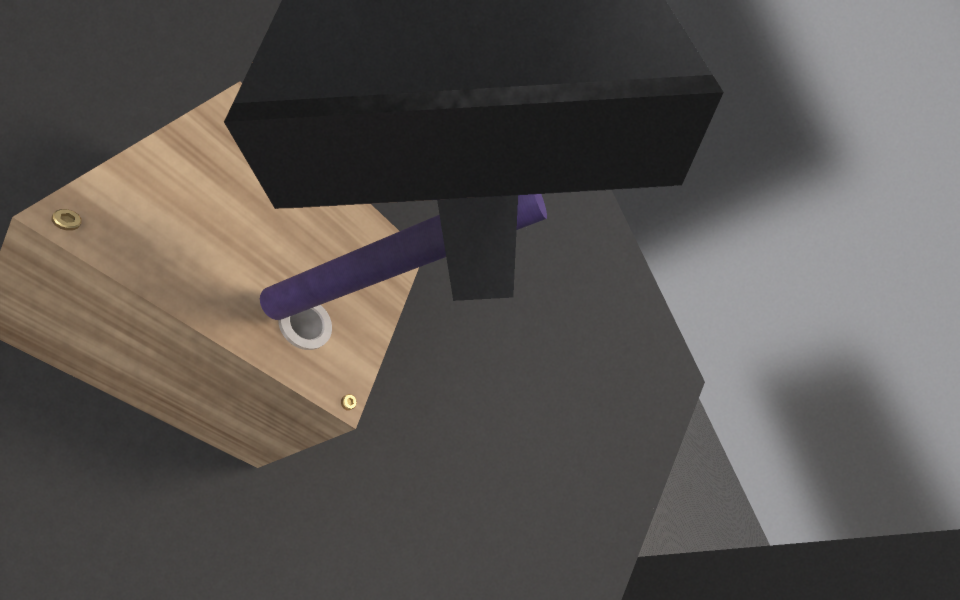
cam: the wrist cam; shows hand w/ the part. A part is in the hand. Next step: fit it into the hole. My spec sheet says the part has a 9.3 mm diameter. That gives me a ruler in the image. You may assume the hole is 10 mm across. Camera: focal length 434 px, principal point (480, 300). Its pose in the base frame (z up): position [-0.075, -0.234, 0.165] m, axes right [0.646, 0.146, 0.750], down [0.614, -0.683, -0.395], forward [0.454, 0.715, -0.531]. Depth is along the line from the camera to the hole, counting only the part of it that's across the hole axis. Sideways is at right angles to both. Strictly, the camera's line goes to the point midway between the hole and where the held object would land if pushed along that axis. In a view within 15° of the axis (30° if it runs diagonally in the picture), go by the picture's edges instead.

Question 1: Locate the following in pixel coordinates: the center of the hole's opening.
(307, 322)

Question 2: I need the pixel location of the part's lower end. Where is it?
(274, 303)

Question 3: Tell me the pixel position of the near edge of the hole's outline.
(295, 331)

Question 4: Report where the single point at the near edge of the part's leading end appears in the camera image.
(263, 311)

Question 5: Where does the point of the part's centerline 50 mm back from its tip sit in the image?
(435, 239)

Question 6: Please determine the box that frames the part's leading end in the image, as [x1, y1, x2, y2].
[259, 286, 288, 320]

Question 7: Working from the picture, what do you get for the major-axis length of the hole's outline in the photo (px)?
36 px

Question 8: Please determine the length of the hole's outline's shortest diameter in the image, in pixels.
29 px

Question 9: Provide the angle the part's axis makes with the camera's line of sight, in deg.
46 deg

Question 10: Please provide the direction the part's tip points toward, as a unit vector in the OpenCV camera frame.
[-0.89, 0.29, 0.35]

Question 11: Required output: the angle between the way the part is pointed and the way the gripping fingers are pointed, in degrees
65 deg

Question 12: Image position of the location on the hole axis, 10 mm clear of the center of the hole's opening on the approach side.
(327, 308)

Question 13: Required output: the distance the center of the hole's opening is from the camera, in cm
13.4 cm

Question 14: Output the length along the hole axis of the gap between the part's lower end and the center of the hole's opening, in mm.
2.6 mm

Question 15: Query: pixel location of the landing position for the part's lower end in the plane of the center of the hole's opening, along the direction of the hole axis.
(270, 307)

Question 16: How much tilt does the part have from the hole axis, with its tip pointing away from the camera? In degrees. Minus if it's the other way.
-9

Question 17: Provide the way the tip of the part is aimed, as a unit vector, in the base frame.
[-0.24, -0.08, -0.97]

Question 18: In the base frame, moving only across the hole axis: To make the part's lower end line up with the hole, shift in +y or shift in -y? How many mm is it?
+y, 3.0 mm

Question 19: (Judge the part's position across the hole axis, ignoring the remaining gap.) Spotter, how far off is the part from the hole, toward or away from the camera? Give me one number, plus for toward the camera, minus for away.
+6.0 mm

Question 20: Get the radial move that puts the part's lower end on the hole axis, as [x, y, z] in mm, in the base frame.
[10.7, 3.0, 0.0]

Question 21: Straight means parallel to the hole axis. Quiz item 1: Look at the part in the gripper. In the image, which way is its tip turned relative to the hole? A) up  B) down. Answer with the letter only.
A

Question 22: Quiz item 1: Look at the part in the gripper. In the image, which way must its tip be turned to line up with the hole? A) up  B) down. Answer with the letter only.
B
